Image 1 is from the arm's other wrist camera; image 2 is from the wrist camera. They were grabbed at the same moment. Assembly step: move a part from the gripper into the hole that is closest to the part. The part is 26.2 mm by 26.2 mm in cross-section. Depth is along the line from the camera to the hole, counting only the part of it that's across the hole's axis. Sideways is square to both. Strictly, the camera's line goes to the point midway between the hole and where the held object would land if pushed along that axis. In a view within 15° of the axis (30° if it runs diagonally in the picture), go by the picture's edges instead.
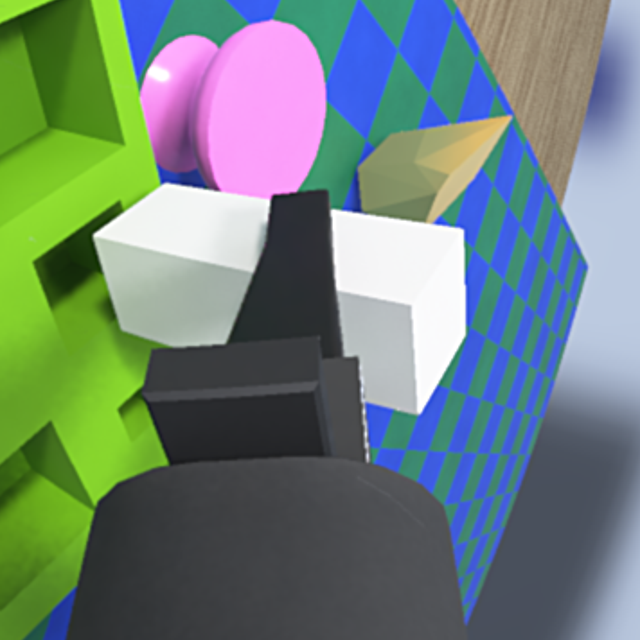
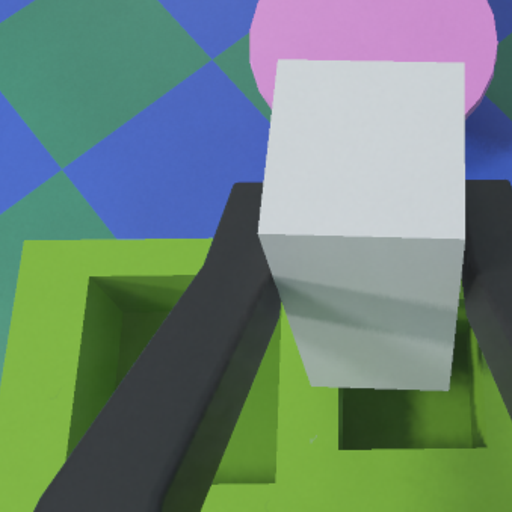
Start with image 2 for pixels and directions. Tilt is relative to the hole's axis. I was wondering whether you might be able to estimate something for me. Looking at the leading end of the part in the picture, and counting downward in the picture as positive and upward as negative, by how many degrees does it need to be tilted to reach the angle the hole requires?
-5°

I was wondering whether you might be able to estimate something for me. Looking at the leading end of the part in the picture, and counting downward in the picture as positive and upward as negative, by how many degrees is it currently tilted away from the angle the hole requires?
+5°

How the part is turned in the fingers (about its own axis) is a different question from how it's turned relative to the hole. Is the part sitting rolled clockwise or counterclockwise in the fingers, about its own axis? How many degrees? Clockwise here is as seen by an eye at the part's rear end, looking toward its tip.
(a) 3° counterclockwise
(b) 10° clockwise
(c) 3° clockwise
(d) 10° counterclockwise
c

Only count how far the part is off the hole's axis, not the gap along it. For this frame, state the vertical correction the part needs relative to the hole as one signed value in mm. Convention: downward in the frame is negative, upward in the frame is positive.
-7.6 mm

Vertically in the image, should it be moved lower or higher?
Lower

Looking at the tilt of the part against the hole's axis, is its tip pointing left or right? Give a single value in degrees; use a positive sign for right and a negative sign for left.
2

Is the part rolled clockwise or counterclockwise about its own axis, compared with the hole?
Clockwise

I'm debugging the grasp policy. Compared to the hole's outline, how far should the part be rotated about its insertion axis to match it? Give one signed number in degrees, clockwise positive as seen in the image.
-3°

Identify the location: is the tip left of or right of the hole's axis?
Left

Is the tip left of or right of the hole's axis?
Left
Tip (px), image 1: (143,256)
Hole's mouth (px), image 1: (94,278)
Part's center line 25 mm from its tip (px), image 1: (227,276)
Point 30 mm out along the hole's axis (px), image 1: (181,314)
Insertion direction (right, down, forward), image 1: [-0.84, -0.18, 0.52]
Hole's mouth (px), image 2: (410,371)
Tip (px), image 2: (382,320)
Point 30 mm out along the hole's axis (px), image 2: (416,340)
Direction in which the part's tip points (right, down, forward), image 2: [0.03, 0.54, 0.84]
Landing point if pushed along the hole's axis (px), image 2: (382,334)
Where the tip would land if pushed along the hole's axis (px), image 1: (109,243)
